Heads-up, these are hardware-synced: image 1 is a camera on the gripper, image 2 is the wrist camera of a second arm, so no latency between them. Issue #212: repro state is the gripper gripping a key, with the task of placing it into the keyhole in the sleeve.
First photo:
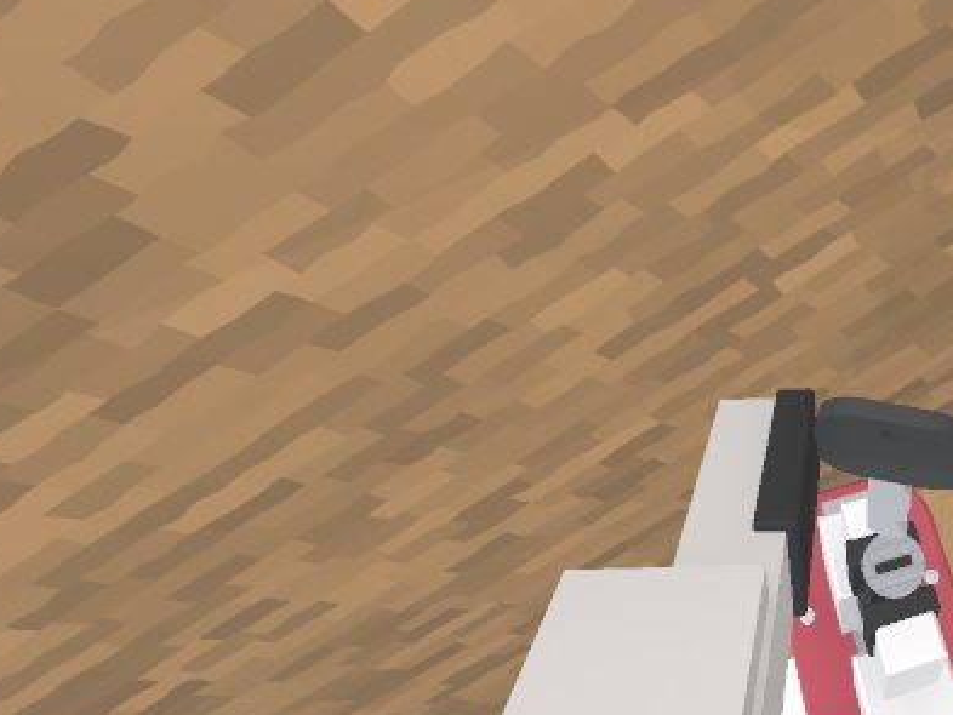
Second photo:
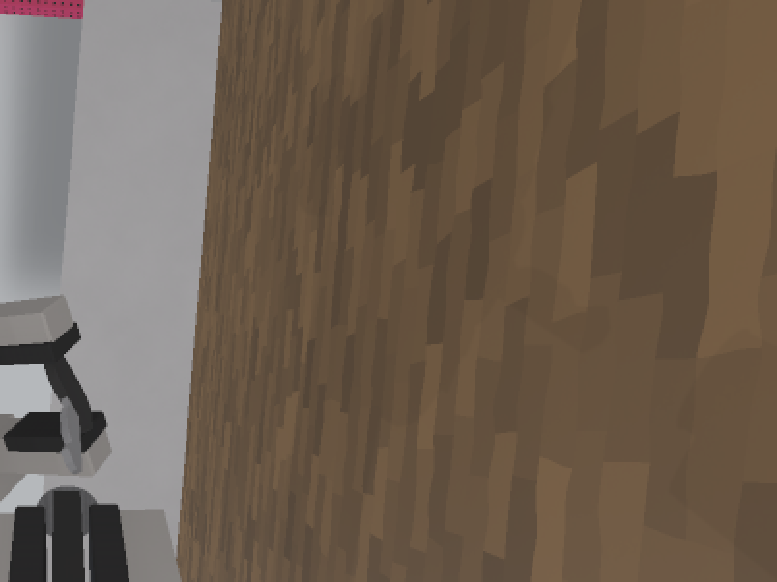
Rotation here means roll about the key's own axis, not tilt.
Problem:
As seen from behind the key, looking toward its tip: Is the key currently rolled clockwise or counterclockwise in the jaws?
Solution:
Clockwise

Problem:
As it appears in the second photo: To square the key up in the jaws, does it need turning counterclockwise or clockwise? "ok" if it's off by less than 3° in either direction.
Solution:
Clockwise

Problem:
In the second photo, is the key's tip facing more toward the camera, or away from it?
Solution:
Toward

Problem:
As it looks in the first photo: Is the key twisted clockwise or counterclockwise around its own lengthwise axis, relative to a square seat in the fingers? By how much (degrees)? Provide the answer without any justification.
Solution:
12° clockwise
